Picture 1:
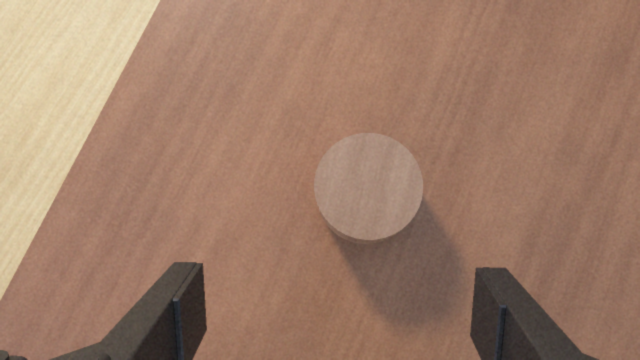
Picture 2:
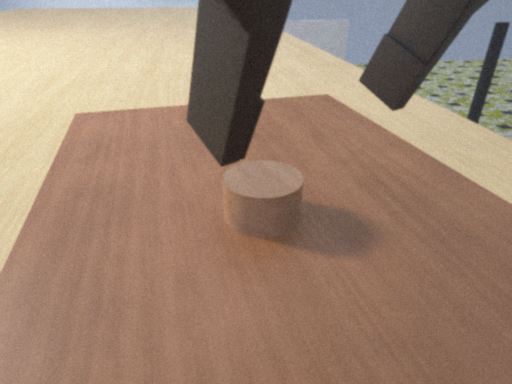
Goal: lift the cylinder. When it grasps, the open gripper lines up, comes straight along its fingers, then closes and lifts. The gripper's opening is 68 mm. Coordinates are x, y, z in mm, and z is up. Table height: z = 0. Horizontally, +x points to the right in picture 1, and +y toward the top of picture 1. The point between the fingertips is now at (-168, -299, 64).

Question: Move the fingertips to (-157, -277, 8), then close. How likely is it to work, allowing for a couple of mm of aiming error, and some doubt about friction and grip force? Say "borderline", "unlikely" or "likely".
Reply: borderline

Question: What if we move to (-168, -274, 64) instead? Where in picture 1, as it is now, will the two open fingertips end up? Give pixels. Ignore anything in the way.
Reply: (209, 202) and (467, 206)

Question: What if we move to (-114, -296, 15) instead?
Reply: (394, 284) and (592, 288)

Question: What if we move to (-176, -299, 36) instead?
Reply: (202, 293) and (422, 297)
